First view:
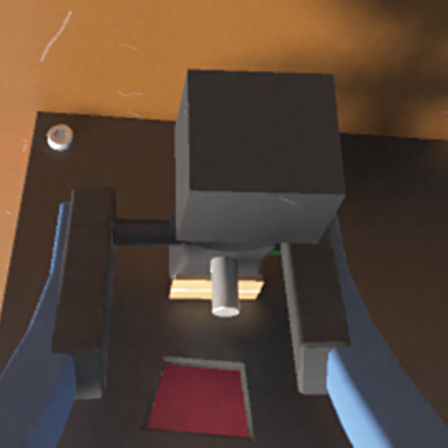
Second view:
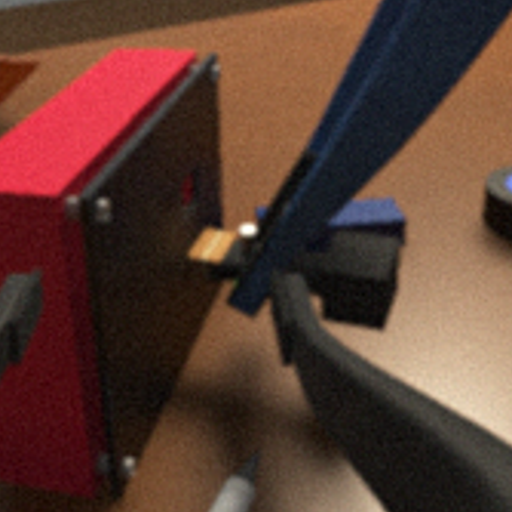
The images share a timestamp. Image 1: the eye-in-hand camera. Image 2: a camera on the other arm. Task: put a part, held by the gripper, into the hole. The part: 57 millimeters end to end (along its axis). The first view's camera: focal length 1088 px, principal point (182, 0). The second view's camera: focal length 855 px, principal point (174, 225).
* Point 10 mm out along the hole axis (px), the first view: (199, 381)
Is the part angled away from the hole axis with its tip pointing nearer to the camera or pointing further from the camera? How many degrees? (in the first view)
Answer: 0.9 deg further
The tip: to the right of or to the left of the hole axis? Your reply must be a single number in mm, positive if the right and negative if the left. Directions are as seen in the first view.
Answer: 2
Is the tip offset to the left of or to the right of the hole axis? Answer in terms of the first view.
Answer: Right
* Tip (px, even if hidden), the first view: (211, 274)
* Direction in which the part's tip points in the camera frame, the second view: [-0.92, -0.13, 0.38]
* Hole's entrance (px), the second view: (191, 191)
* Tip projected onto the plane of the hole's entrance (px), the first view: (211, 276)
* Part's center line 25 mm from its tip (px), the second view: (279, 267)
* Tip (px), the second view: (198, 254)
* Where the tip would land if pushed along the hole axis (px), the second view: (194, 254)
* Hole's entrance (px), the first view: (200, 397)
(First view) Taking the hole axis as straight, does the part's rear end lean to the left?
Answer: No
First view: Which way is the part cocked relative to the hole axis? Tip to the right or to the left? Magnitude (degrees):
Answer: 6.7 deg left
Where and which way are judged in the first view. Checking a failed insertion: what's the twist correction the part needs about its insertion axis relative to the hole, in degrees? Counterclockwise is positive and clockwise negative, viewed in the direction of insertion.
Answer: -5.9°
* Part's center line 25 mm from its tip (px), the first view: (230, 221)
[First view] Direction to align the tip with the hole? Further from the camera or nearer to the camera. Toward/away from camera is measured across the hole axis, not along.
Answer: Nearer
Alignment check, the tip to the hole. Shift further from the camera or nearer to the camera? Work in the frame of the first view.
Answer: Nearer
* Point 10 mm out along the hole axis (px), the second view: (225, 194)
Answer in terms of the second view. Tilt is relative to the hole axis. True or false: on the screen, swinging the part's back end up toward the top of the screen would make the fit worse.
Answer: False
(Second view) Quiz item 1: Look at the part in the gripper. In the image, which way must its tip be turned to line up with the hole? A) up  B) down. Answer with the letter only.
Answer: B
